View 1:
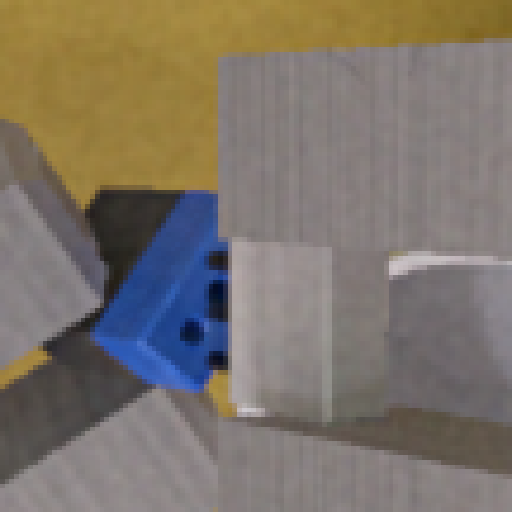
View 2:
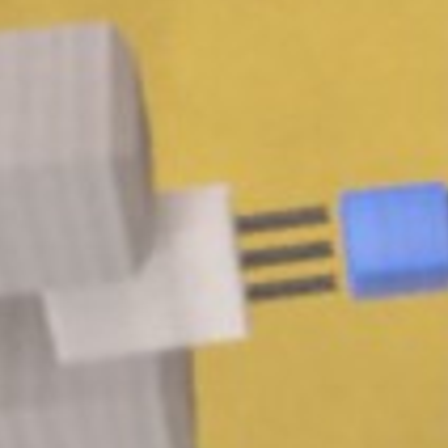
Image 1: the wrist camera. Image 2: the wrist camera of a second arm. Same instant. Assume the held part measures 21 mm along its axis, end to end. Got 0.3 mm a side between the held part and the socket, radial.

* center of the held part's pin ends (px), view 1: x=214, y=310
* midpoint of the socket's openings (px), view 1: x=221, y=292
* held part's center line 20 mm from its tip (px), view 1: x=352, y=331
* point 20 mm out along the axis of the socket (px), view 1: x=369, y=309
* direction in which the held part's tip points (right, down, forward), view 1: [-0.51, -0.07, 0.86]
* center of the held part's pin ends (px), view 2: x=332, y=248
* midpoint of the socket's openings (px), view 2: x=344, y=249
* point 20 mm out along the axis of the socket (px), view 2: x=72, y=279
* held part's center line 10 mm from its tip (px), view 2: x=195, y=266
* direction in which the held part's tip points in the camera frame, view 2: [0.98, -0.13, 0.13]
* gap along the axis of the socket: 1 mm
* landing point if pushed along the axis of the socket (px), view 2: x=344, y=247
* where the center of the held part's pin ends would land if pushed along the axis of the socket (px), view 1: x=208, y=309
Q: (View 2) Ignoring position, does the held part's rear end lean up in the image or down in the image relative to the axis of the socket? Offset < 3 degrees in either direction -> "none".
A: none
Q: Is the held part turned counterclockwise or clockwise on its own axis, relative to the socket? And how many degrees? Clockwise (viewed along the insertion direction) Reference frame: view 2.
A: counterclockwise, 37 degrees
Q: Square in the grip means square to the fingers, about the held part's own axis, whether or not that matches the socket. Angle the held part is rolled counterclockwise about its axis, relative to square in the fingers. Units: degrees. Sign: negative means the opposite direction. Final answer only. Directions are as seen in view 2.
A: 0
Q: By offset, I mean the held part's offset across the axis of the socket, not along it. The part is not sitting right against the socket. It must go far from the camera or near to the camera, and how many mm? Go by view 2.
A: Far from the camera, by 2 mm.
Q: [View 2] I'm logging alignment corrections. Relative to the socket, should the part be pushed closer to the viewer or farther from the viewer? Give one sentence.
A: It should be pushed farther from the viewer.
